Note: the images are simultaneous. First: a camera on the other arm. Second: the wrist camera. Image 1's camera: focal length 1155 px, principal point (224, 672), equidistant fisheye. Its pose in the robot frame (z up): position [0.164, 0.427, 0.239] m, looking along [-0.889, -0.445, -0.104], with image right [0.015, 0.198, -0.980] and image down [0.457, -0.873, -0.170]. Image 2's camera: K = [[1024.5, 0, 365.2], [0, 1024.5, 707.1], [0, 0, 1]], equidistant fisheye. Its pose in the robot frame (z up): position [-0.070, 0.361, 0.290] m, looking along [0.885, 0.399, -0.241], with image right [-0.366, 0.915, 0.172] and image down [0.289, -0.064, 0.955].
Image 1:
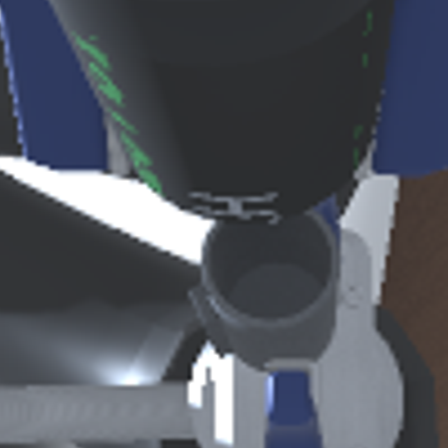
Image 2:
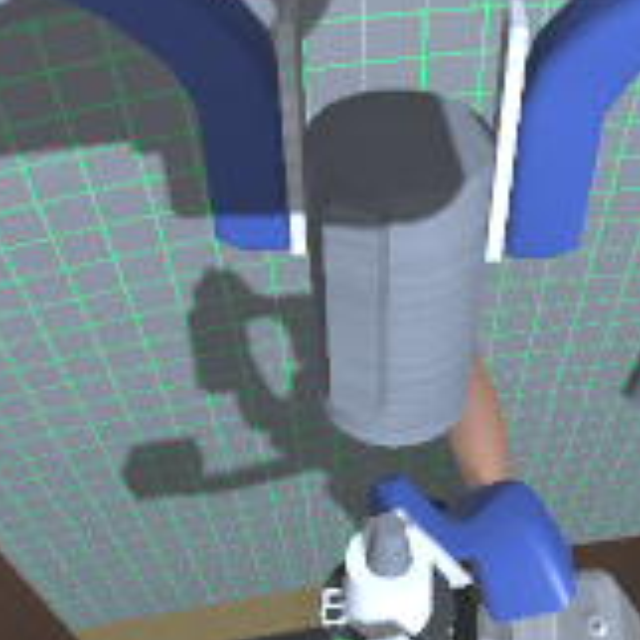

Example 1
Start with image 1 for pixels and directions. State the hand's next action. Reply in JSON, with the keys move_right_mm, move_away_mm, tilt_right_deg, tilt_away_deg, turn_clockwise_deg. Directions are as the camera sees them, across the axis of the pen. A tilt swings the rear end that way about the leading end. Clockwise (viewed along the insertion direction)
{"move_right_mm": 0.0, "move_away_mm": 0.0, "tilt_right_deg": 0, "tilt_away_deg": 0, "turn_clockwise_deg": 0}
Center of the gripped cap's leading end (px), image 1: (270, 260)
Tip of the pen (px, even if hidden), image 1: (259, 187)
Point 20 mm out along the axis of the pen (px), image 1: (267, 241)
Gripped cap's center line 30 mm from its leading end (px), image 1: (277, 311)
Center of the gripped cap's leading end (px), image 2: (393, 389)
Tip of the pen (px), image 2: (389, 525)
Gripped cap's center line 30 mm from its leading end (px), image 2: (398, 185)
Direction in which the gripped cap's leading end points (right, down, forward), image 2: [0.01, 0.40, 0.92]
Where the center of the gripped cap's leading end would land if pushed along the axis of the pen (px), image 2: (389, 525)
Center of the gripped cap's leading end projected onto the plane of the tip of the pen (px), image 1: (259, 187)
